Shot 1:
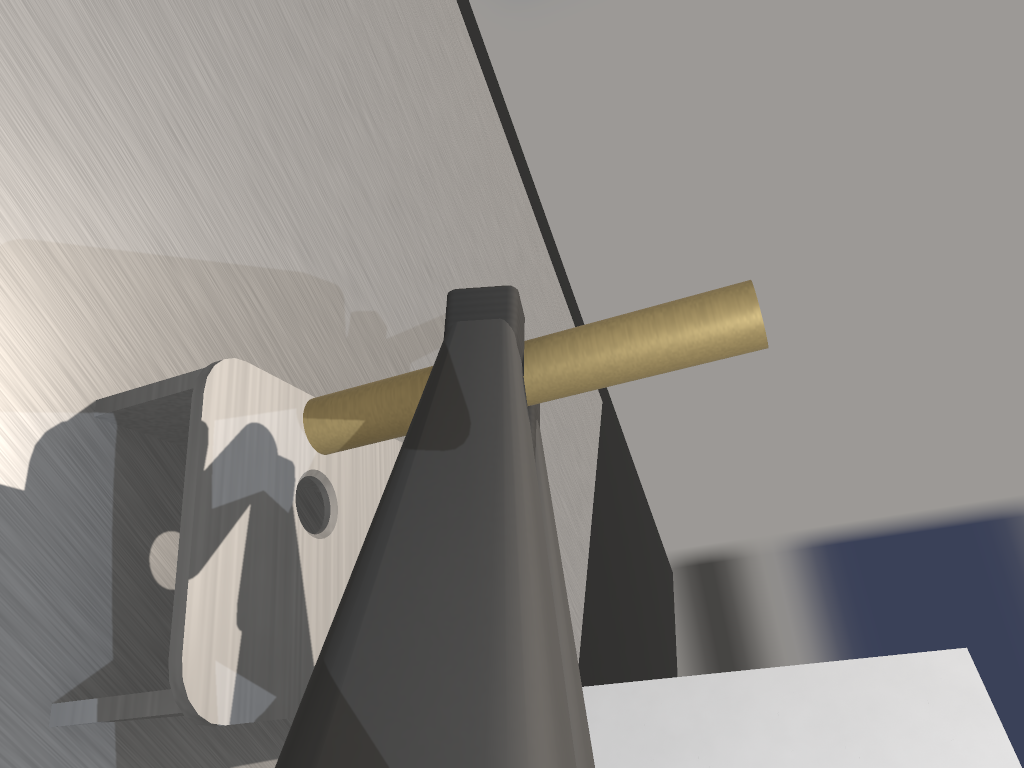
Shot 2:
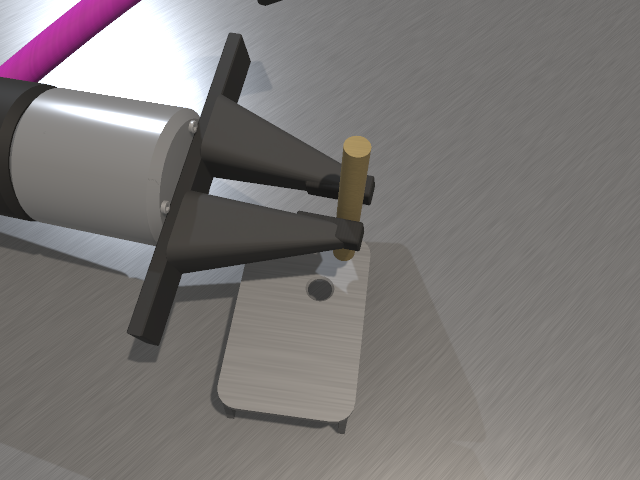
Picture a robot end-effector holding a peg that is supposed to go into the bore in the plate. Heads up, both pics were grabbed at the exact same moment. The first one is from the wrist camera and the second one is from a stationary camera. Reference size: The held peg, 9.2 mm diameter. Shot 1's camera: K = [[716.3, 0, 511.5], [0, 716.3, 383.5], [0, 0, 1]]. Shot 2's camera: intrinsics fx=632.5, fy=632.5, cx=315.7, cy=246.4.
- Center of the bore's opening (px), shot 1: x=317, y=503
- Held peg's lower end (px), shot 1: x=320, y=426
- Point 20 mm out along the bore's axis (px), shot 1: x=419, y=482
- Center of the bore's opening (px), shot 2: x=319, y=288
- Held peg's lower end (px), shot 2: x=343, y=251
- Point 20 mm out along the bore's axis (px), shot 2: x=321, y=264
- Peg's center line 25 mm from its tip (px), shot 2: x=348, y=218
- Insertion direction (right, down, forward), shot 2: [-0.02, 0.53, 0.85]
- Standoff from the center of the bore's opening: 10.1 mm
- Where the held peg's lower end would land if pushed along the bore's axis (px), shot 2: x=342, y=263
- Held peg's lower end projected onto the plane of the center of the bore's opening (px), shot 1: x=268, y=439

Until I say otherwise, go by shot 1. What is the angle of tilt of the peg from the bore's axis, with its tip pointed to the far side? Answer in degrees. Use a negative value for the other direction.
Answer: -0.8

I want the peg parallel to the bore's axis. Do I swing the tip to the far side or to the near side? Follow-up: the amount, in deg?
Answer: Far side, 0.8 degrees

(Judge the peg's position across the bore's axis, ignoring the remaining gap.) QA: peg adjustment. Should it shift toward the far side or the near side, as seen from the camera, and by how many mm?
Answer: Far side, 9.4 mm
